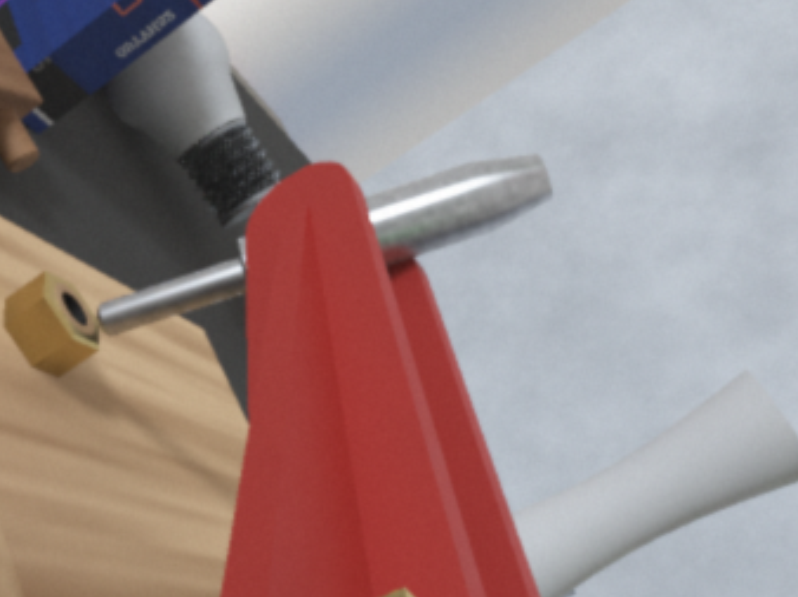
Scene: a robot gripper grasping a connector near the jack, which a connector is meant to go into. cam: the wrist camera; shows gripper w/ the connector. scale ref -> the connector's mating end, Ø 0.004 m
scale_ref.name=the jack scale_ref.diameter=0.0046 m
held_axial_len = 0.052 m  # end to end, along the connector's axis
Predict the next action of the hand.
Swing the connector's back end 16 degrees toward the top of the picture and 8 degrees toward the viewer, pivoting on its tip. Move the connector 2.9 mm toward the top of the picture and 2.5 mm toward the viewer. Then guide it straight in.

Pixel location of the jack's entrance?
[74, 308]

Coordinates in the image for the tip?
[100, 321]

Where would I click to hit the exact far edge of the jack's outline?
[80, 305]

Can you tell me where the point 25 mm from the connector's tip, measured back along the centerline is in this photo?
[309, 253]

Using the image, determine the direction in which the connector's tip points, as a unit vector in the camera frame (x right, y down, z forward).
[-0.94, 0.30, 0.13]

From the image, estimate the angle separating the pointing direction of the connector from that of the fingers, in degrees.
95

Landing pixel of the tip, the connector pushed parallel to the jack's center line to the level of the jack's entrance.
[95, 325]
